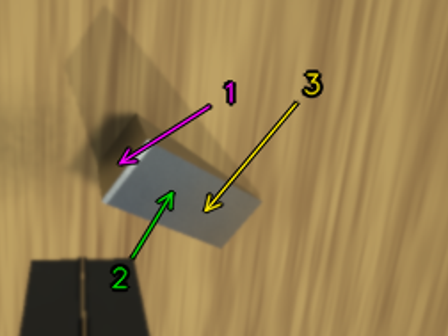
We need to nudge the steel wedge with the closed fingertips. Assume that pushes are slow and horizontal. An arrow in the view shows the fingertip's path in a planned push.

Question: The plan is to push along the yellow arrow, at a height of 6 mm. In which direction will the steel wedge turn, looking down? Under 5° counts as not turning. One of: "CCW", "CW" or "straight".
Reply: CW
